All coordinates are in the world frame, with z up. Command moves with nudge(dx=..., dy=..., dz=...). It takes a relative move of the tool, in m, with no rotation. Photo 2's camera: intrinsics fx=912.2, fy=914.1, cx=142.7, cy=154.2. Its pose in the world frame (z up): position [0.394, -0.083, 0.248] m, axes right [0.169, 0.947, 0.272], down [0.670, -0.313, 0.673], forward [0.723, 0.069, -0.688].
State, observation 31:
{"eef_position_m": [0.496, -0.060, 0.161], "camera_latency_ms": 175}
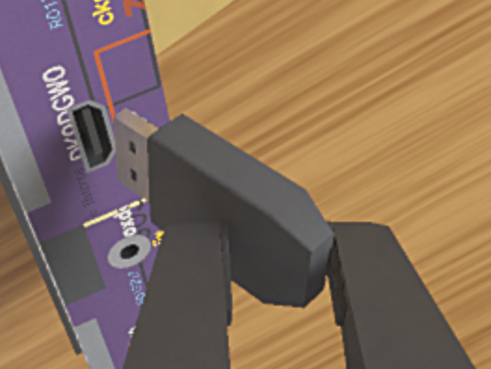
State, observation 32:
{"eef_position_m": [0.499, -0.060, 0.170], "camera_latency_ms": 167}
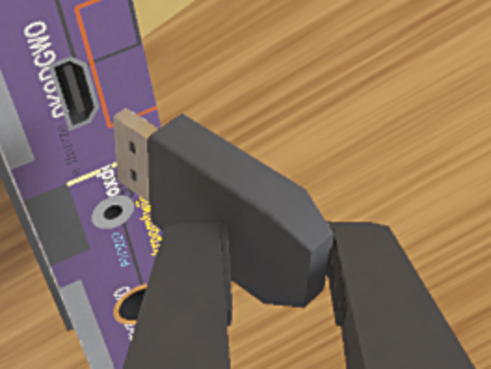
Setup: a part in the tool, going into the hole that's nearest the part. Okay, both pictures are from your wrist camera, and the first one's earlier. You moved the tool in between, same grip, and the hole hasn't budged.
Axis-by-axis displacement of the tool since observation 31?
[0.003, 0.000, 0.009]
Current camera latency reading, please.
167 ms
